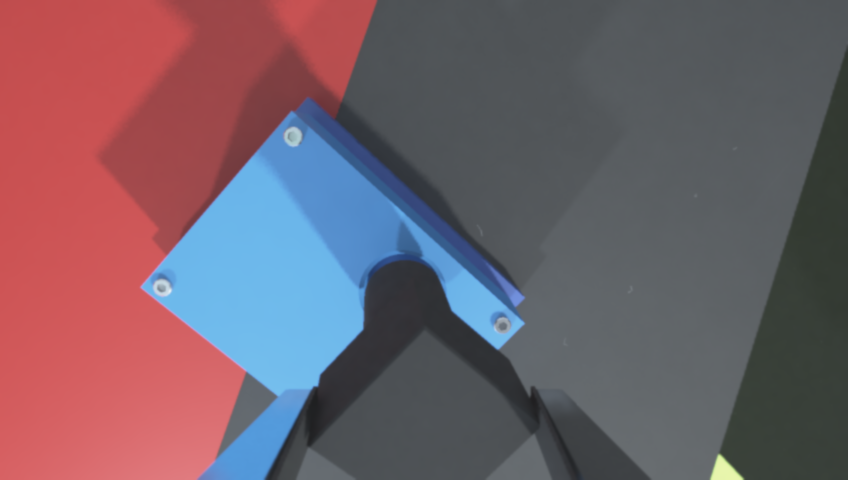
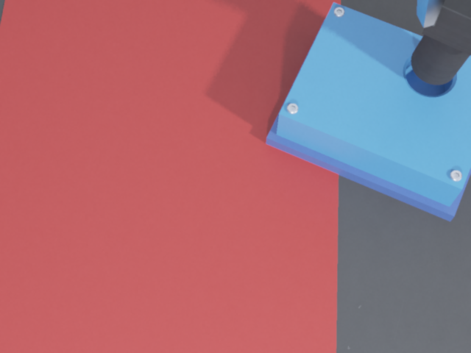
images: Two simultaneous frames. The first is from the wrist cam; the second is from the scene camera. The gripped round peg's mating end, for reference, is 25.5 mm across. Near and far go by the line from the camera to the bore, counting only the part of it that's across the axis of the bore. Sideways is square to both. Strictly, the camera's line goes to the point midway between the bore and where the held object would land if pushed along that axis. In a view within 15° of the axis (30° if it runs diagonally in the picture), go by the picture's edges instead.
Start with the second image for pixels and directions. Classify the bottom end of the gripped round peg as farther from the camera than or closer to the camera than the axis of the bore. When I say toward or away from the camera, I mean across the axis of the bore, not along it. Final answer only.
Farther
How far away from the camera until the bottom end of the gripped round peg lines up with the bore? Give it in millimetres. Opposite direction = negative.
-1
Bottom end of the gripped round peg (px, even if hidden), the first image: (403, 295)
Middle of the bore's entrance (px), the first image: (402, 292)
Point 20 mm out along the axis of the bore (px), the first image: (401, 313)
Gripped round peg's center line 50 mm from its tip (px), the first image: (417, 376)
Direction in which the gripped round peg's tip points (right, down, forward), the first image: [-0.10, -0.26, 0.96]
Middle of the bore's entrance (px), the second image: (430, 73)
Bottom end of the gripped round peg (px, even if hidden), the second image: (432, 65)
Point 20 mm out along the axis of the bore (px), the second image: (438, 54)
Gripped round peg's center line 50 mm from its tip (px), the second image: (466, 17)
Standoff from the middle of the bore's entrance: 6 mm
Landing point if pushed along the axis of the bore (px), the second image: (430, 71)
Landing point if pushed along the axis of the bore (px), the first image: (404, 289)
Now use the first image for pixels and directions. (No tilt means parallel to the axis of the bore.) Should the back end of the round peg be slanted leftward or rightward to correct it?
It should be slanted leftward.
